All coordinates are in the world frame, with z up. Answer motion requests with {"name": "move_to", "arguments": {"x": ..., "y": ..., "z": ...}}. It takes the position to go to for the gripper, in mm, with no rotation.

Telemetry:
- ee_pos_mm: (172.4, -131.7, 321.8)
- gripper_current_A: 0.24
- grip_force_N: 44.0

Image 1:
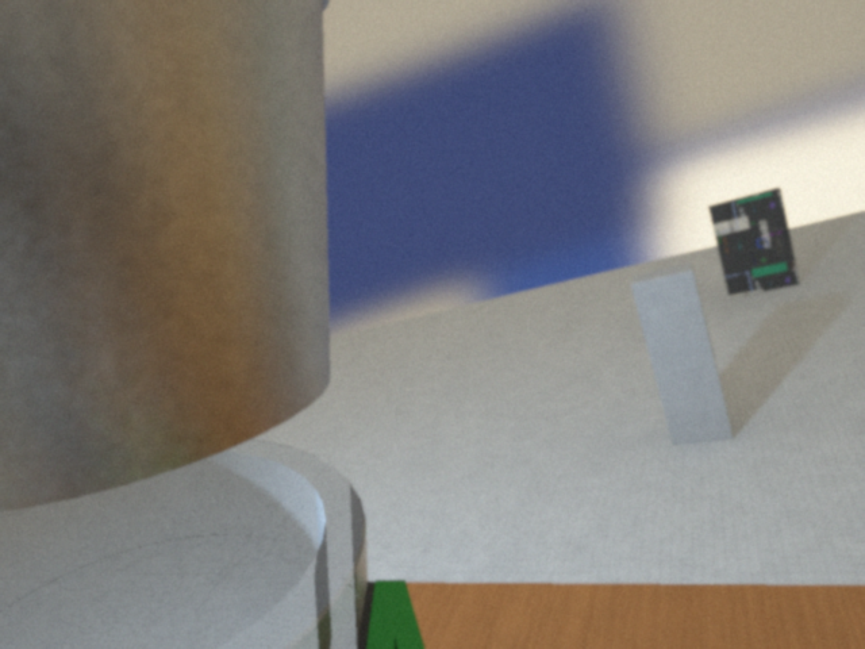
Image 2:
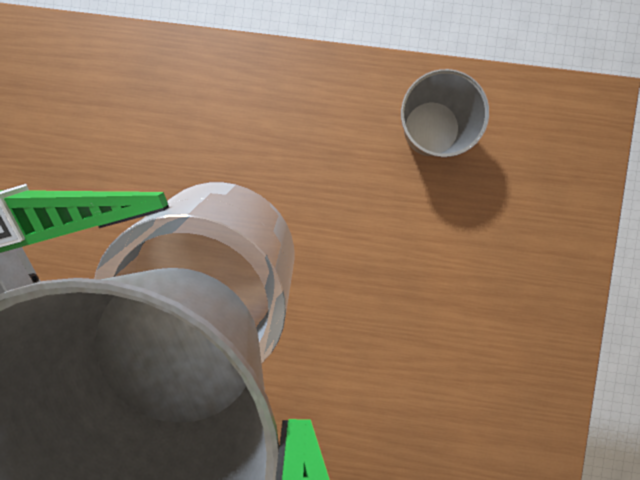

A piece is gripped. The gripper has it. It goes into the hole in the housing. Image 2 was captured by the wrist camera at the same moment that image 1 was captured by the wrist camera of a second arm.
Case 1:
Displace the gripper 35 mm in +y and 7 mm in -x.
{"name": "move_to", "arguments": {"x": 165.4, "y": -96.7, "z": 321.8}}
